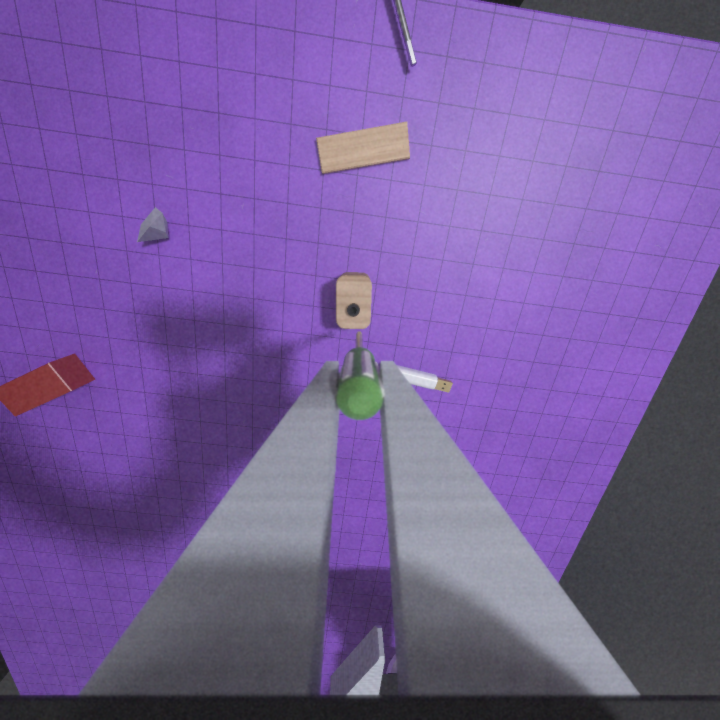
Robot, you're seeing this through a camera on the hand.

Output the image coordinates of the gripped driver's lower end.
(359, 333)
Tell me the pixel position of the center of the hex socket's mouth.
(353, 310)
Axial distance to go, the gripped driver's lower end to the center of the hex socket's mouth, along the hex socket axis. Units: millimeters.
Can't tell exactly from nearly end-on: about 1 to 20 mm. A look from the side would settle it.
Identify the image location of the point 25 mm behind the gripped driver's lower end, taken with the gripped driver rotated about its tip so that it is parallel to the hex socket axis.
(359, 347)
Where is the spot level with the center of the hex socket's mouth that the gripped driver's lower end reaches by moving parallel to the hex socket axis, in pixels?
(359, 329)
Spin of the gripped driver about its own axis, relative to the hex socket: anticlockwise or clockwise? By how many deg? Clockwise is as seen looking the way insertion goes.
Unclear from this view: somewhere between 23 deg clockwise and 15 deg anticlockwise. A closer look or another angle would help.
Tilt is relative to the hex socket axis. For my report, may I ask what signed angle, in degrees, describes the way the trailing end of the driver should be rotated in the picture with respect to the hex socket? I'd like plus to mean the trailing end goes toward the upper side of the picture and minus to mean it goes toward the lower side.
-6°
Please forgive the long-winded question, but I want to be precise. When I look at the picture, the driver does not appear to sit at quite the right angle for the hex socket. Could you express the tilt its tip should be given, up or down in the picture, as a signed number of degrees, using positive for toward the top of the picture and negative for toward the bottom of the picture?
+6°
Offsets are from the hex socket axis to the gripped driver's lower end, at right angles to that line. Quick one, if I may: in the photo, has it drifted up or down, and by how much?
Down, 11.3 mm
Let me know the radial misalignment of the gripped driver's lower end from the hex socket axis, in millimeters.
11.8 mm
